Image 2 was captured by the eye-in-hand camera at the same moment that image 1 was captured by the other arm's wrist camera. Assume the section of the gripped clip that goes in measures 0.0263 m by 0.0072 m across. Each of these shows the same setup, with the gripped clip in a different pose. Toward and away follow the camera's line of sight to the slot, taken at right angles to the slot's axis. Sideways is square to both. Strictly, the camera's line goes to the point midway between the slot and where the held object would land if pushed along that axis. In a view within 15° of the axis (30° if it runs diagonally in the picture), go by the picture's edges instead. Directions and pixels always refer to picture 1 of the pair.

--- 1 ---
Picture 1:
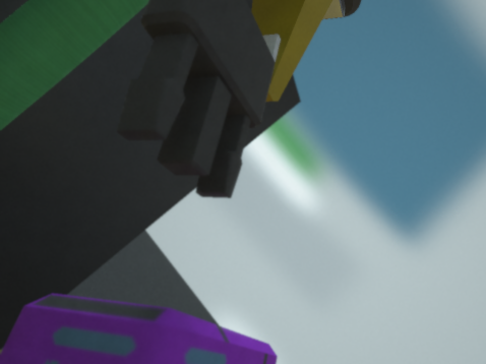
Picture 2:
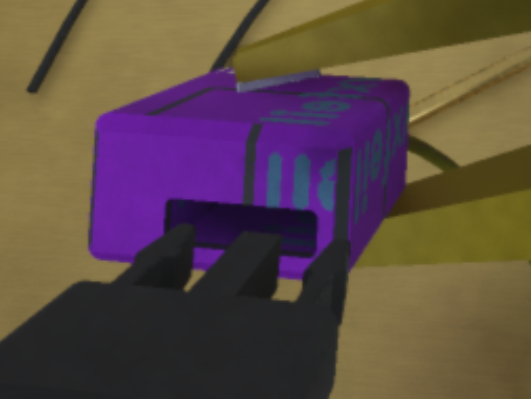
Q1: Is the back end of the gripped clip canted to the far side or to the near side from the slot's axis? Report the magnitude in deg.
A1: Near side, 4°
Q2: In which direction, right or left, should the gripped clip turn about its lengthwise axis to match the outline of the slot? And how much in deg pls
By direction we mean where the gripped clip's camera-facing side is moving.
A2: Right, 2°
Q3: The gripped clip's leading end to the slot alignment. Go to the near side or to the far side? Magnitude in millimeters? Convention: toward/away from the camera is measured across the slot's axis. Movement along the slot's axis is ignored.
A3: Far side, 15.1 mm
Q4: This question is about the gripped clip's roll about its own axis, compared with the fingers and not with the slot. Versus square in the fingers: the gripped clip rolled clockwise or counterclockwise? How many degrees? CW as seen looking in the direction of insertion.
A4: 0°
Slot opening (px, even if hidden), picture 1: (152, 317)
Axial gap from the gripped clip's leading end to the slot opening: 23.8 mm

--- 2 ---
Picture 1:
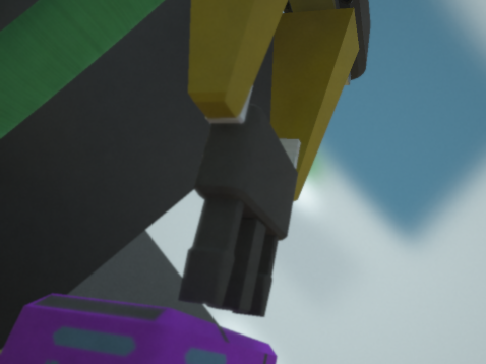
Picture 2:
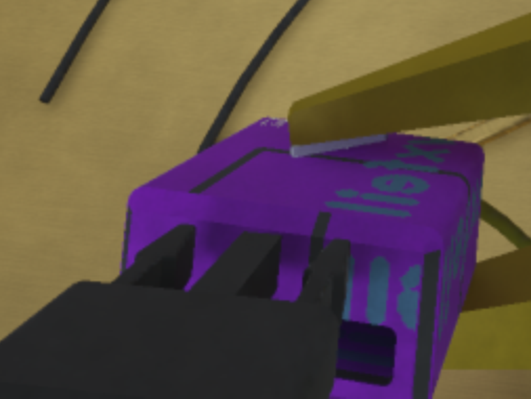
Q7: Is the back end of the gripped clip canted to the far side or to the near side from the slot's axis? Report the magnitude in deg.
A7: Near side, 4°
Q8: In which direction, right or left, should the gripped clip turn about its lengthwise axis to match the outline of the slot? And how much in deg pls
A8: 0°
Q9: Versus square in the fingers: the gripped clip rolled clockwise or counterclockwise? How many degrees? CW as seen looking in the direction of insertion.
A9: 0°
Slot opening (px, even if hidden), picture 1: (152, 317)
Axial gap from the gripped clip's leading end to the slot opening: 3.7 mm

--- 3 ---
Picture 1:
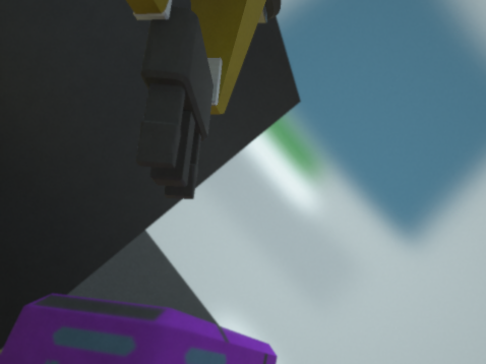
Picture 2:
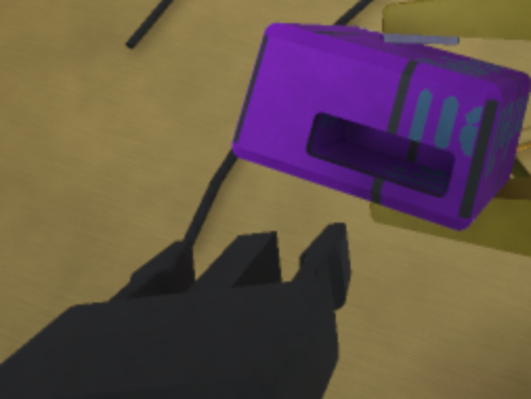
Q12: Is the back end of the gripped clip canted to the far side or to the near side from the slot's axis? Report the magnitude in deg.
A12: Near side, 4°
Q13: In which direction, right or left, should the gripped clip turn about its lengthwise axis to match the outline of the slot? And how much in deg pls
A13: Left, 21°
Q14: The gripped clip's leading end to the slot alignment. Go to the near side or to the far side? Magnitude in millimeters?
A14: Near side, 8.8 mm
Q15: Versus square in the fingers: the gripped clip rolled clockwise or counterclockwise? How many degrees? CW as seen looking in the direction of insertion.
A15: Counterclockwise, 11°
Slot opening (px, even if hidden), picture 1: (152, 317)
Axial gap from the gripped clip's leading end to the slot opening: 30.9 mm

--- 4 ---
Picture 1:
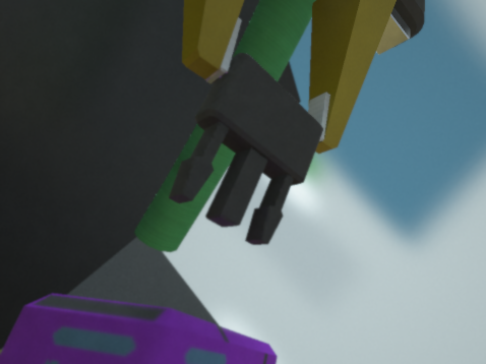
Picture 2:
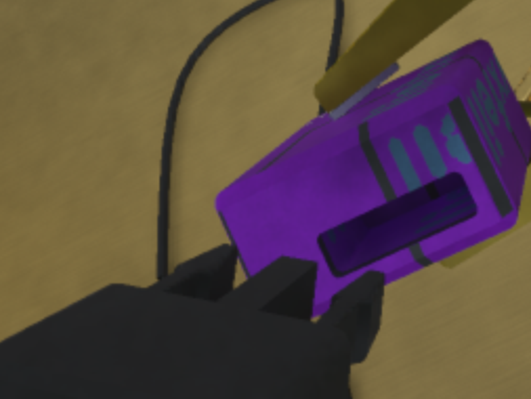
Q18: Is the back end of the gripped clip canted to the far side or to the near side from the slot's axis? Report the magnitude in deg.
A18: Near side, 5°
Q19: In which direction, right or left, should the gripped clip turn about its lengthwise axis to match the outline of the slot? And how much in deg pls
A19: Right, 31°
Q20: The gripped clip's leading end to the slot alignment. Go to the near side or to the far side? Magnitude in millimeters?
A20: Near side, 2.5 mm
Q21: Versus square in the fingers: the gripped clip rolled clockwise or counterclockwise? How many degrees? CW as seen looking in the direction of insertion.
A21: Clockwise, 1°
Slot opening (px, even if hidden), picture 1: (152, 317)
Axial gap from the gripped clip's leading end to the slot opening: 22.7 mm

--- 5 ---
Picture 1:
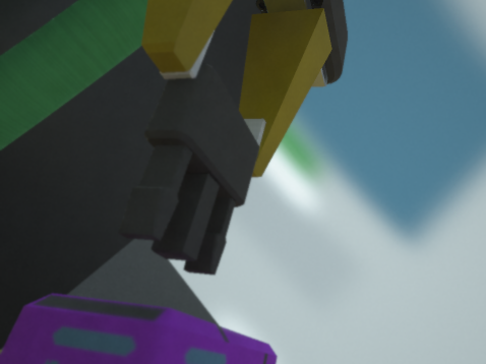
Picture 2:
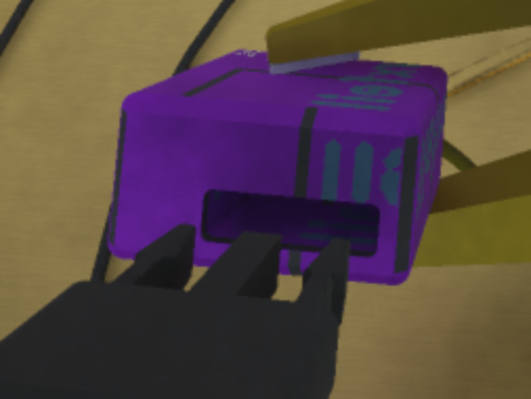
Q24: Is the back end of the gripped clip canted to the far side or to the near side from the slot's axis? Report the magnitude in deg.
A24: 0°
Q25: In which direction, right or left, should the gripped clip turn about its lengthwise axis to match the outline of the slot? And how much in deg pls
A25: 0°
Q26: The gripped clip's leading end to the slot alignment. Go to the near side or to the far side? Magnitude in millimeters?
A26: 0.0 mm
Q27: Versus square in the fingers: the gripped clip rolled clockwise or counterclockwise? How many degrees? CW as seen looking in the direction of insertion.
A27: 0°
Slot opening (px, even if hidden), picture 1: (152, 317)
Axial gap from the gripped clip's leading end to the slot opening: 12.0 mm

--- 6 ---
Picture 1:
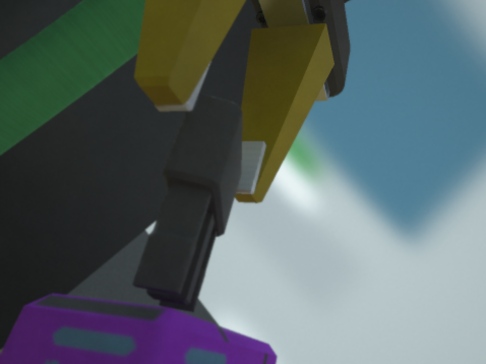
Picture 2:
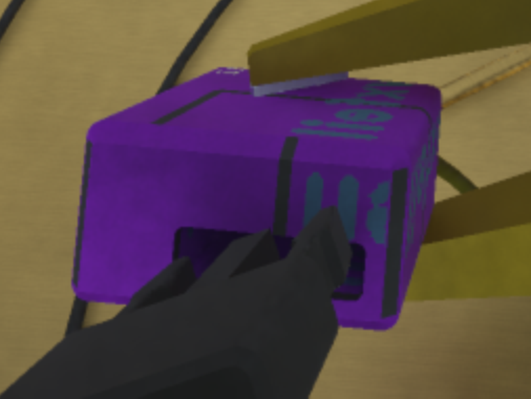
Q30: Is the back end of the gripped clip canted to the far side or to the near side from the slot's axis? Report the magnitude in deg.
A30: 0°
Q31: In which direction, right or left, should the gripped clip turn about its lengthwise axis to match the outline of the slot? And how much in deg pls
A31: Left, 24°
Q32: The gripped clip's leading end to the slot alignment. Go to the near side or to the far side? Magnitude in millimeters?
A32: Far side, 1.4 mm
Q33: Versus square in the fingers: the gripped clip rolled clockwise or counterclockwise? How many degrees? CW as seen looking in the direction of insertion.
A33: Counterclockwise, 24°
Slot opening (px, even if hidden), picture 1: (152, 317)
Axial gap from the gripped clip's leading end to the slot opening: 3.4 mm
